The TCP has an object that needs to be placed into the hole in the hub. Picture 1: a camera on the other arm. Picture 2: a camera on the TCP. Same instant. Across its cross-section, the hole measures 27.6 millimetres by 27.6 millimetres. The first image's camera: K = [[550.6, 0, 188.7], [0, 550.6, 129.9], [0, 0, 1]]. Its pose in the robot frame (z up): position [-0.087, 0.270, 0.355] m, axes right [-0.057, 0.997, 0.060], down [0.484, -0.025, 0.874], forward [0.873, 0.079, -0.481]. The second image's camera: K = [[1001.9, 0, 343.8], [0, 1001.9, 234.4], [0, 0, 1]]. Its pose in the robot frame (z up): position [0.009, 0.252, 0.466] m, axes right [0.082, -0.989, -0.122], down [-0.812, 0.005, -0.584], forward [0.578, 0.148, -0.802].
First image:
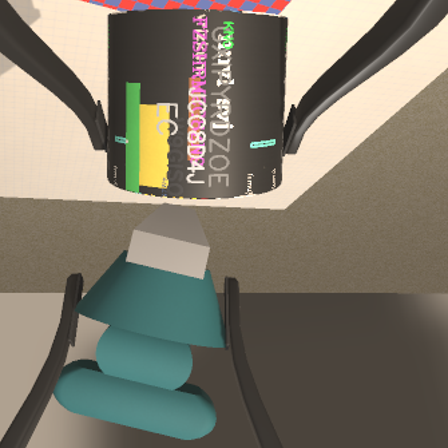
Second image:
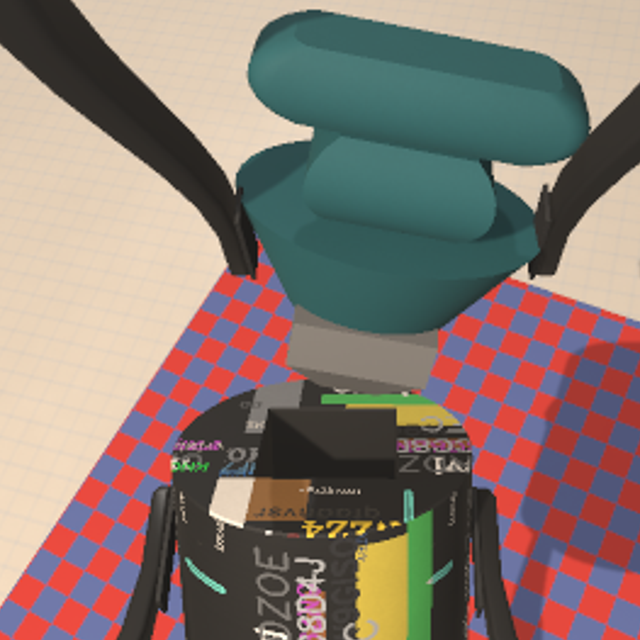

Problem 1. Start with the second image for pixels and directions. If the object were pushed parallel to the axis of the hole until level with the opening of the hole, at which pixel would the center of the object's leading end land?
(350, 424)
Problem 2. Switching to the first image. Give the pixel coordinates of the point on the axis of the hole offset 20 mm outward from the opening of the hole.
(189, 231)
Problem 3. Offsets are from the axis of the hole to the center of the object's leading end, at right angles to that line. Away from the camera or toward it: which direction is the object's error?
Away from the camera.
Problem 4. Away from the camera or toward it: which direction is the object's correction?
Toward the camera.
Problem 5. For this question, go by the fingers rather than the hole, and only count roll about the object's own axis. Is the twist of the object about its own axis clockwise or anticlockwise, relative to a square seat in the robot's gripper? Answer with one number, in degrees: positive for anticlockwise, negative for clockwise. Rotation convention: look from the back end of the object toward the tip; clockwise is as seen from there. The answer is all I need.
-2
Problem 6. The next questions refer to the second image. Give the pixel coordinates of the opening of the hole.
(328, 440)
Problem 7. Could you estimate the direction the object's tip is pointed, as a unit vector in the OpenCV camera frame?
[-0.17, 0.78, 0.60]
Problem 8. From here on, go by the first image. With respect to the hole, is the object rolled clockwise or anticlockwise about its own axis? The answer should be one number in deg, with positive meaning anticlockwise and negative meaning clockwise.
0
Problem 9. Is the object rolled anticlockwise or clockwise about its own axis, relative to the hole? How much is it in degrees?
0°
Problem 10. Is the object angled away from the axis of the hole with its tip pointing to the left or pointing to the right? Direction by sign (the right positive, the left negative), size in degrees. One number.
12
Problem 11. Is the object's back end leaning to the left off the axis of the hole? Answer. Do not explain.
Yes
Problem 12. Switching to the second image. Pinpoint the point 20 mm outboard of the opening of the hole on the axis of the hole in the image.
(326, 353)
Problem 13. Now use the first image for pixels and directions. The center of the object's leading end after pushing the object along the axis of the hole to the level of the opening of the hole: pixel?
(179, 173)
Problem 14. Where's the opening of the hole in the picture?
(190, 177)
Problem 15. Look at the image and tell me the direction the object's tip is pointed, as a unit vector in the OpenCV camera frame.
[0.22, -0.95, 0.20]
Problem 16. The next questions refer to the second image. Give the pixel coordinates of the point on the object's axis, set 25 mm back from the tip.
(371, 281)
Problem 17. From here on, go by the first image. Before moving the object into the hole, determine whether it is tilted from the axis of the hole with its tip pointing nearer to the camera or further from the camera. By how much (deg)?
Further, 18°
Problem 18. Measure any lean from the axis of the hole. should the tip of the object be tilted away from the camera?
no
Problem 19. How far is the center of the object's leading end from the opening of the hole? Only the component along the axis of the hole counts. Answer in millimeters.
13 mm
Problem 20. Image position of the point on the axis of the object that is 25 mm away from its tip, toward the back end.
(163, 273)
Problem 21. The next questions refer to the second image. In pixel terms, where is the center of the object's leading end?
(349, 370)
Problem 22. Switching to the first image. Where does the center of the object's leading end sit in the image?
(179, 206)
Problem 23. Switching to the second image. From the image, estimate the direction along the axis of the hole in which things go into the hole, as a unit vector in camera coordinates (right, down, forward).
[0.02, 0.95, 0.32]
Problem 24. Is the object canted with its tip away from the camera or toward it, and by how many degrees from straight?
Tip away from the camera, 19°
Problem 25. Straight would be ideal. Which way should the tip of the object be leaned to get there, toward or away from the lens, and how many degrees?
Toward the lens, 19°
